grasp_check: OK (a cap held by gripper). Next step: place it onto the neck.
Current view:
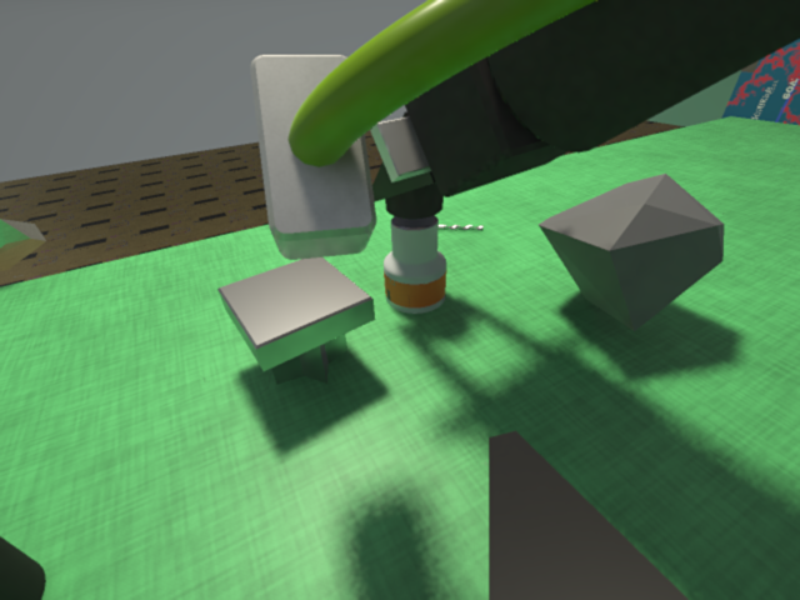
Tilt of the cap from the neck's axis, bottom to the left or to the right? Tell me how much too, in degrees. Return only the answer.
0°
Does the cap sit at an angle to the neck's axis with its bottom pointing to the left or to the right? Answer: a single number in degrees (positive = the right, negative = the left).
0
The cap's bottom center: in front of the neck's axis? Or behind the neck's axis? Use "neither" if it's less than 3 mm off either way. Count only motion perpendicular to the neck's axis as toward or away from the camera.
neither
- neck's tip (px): (414, 219)
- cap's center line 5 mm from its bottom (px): (414, 198)
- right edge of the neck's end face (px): (437, 219)
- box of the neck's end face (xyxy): [391, 210, 437, 229]
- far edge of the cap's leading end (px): (414, 197)
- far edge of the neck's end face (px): (414, 210)
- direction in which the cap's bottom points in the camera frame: [0.05, 0.81, 0.59]
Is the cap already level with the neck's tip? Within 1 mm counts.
no
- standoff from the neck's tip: 7 mm
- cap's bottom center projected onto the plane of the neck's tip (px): (414, 219)
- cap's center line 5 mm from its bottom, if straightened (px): (414, 198)
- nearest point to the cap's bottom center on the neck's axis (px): (414, 207)
